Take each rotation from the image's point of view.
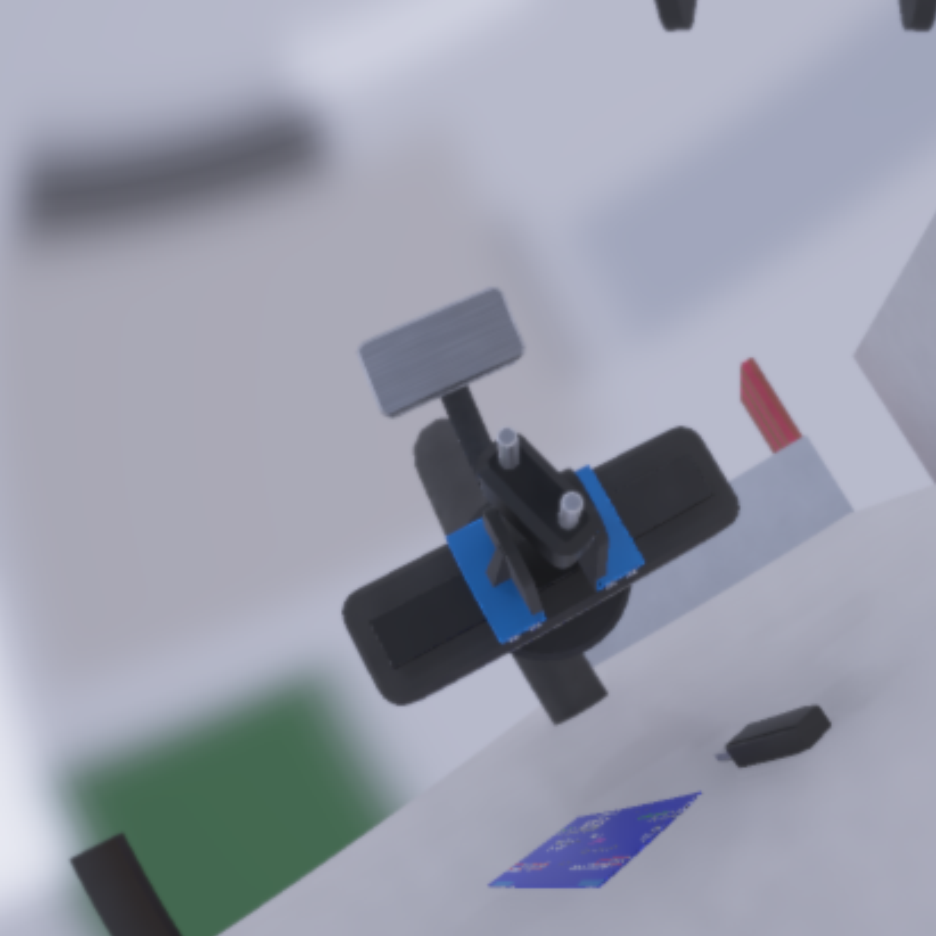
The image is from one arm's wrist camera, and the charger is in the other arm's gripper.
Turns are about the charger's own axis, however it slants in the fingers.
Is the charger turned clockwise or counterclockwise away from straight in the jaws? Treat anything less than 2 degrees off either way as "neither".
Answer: Counterclockwise
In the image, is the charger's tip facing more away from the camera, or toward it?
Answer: Toward
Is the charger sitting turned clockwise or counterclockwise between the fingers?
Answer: Counterclockwise
